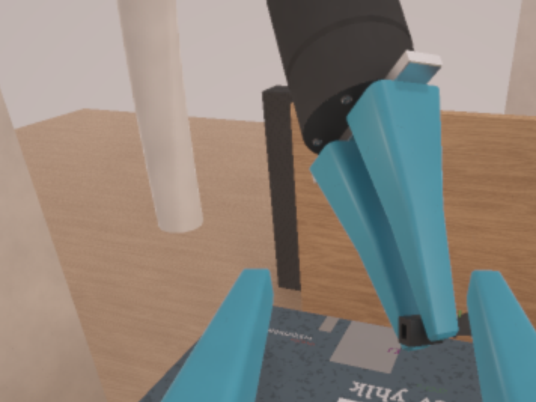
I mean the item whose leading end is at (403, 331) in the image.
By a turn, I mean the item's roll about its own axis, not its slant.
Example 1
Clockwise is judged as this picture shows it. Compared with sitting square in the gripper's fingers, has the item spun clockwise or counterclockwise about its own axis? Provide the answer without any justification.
clockwise
